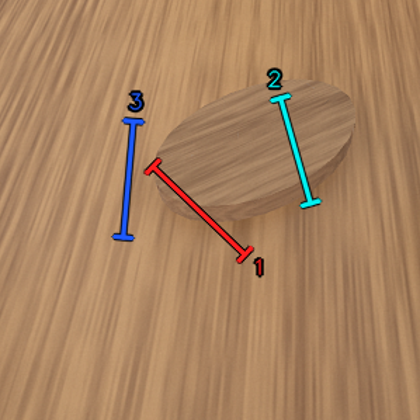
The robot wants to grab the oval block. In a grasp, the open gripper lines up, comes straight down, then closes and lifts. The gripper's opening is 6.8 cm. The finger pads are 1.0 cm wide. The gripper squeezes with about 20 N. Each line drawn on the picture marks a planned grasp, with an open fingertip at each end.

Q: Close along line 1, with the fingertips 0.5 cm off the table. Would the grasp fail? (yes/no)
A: yes
